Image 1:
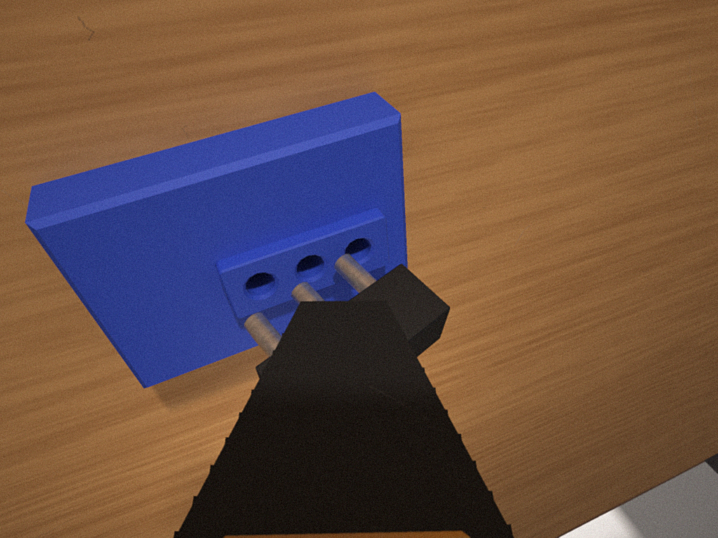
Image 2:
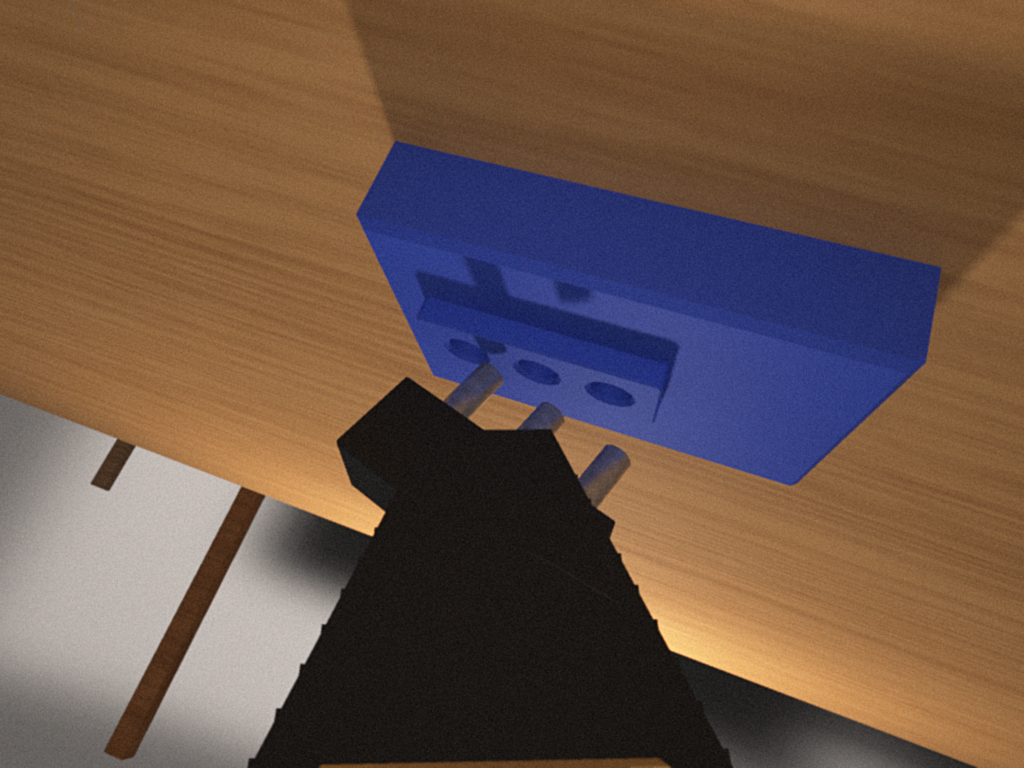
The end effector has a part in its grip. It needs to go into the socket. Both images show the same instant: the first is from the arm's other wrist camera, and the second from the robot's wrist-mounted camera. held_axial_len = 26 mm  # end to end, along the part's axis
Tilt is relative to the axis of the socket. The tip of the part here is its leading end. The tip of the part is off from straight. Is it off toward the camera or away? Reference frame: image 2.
away
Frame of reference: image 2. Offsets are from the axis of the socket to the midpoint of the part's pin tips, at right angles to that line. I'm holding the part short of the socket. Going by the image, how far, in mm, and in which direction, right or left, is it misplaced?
4.5 mm, right
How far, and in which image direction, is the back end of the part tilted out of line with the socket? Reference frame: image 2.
19° to the left
